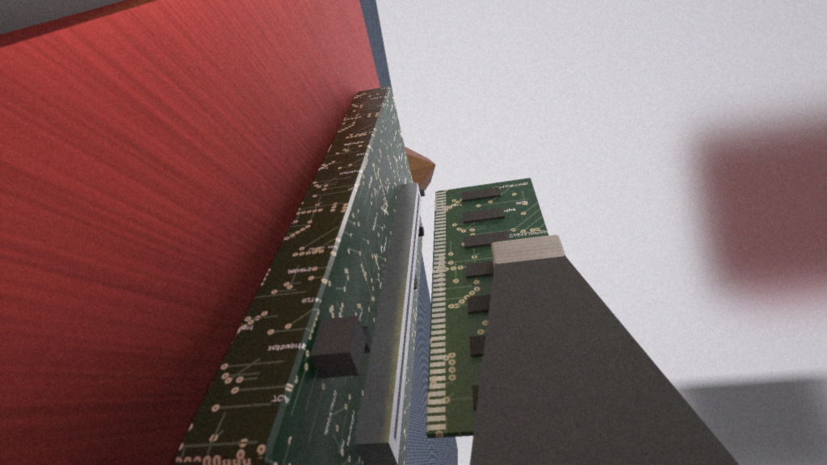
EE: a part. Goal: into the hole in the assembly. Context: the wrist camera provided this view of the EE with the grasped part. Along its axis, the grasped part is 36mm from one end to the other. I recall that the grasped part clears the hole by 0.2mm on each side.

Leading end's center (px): (432, 277)
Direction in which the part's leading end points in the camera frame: [-0.98, 0.13, 0.16]
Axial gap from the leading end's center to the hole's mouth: 6.6 mm
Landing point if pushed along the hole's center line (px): (410, 280)
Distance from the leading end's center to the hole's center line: 0.1 mm
